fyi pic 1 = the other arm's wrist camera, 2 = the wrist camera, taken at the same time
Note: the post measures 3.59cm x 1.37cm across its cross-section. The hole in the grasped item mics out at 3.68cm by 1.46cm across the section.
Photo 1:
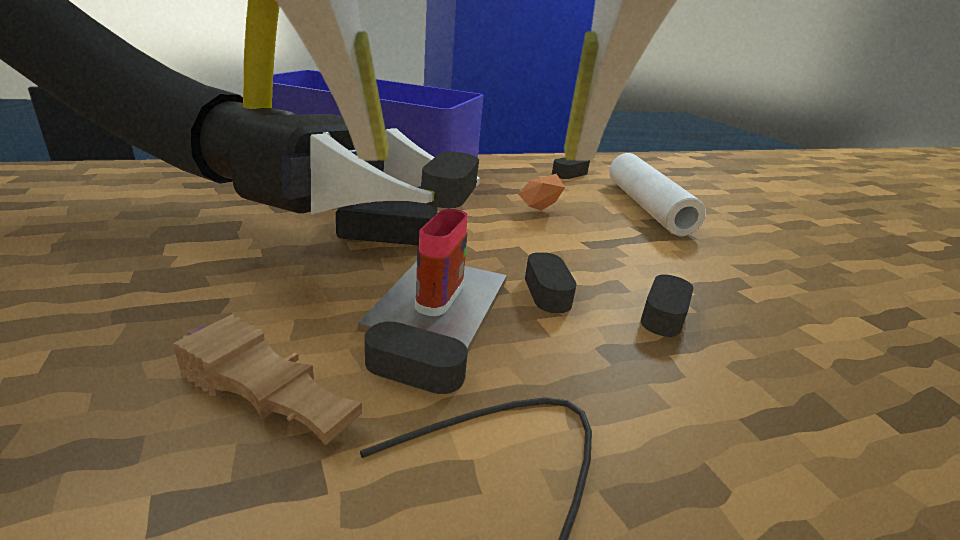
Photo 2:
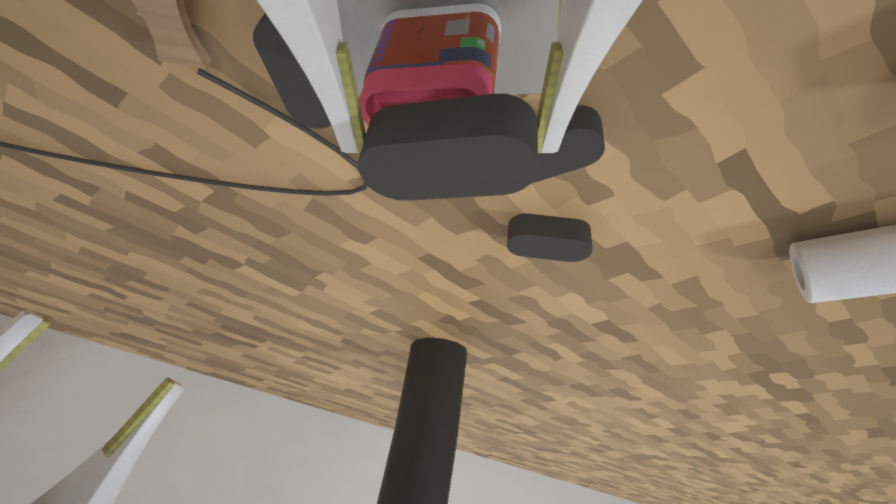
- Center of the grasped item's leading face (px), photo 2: x=451, y=130
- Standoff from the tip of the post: 11 mm
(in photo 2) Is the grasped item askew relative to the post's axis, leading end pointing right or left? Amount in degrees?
1.0° left
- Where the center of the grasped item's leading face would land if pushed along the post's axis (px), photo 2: x=456, y=102
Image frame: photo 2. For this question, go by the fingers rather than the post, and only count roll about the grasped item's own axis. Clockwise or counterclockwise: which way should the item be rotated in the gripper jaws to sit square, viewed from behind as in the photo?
Clockwise
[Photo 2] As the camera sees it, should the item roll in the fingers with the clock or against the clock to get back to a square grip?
with the clock
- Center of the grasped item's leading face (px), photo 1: x=449, y=192
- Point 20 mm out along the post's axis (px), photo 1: x=447, y=179
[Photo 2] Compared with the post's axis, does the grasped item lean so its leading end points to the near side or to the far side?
Near side
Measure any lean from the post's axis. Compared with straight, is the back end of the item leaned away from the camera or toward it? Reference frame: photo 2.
Away from the camera
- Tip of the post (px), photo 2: x=422, y=109
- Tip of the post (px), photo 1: x=444, y=222
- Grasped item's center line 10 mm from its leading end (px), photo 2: x=446, y=161
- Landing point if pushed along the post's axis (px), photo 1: x=447, y=214
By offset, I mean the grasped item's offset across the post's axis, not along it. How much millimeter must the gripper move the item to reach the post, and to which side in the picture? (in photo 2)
8 mm to the left
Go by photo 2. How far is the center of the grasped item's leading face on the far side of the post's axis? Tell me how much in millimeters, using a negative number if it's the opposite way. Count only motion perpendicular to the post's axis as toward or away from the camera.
-5
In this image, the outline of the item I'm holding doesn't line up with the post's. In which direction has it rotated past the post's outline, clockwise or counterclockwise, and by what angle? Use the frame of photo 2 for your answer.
Counterclockwise, 4.2°.
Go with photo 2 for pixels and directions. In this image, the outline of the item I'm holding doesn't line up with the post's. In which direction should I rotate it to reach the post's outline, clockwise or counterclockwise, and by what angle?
Clockwise, 4.2°.
